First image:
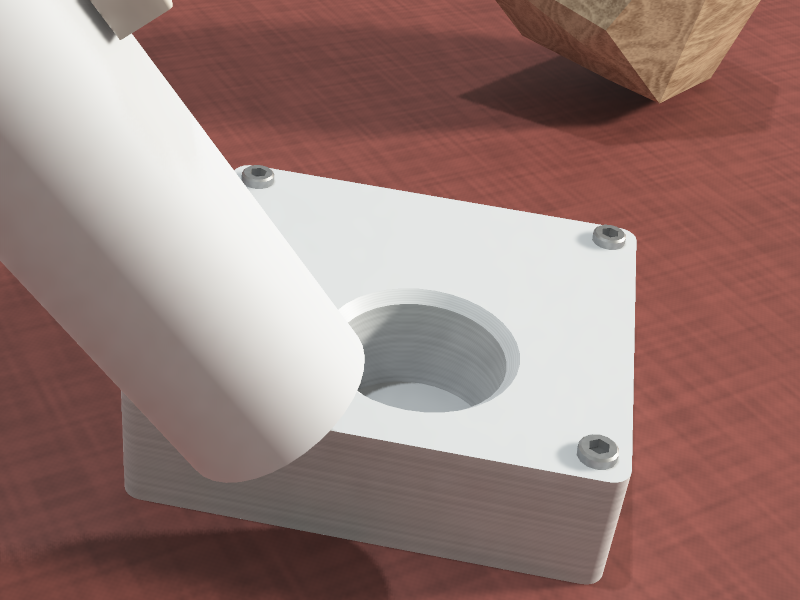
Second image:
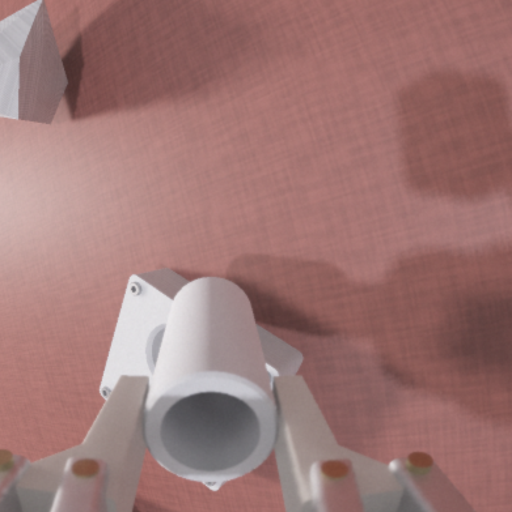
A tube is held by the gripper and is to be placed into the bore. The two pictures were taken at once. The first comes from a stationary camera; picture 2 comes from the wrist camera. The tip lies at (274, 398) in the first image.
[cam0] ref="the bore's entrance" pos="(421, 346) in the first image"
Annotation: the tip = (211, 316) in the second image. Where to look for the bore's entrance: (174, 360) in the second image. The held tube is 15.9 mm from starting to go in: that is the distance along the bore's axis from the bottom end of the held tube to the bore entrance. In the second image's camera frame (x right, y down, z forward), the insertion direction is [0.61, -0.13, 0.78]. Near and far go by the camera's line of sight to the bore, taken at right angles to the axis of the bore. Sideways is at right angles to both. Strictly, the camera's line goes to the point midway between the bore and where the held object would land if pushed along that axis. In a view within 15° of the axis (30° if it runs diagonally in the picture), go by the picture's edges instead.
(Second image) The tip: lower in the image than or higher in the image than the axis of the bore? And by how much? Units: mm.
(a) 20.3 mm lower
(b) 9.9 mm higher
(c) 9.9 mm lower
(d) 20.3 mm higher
b
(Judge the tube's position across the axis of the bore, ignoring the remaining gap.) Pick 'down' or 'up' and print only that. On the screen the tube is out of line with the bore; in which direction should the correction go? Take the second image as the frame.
down
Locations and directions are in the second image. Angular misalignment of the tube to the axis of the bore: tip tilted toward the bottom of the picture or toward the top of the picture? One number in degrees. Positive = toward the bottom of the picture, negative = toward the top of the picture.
-20
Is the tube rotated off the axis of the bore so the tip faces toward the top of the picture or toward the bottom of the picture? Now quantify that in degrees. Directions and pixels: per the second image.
up, 20°
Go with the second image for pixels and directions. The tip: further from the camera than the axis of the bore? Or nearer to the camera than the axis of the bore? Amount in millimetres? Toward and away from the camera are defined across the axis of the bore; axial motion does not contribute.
nearer, 40.4 mm
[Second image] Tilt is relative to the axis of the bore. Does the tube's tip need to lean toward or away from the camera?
It needs to lean toward the camera.
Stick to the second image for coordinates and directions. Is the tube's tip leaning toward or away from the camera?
It's leaning away from the camera.
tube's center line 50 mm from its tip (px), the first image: (47, 127)
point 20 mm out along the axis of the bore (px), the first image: (435, 249)
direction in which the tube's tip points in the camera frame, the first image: [0.48, 0.68, 0.56]
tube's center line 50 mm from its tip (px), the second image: (210, 385)
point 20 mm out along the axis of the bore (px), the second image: (143, 374)
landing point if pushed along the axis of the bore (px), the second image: (234, 306)
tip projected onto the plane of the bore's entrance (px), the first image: (269, 480)
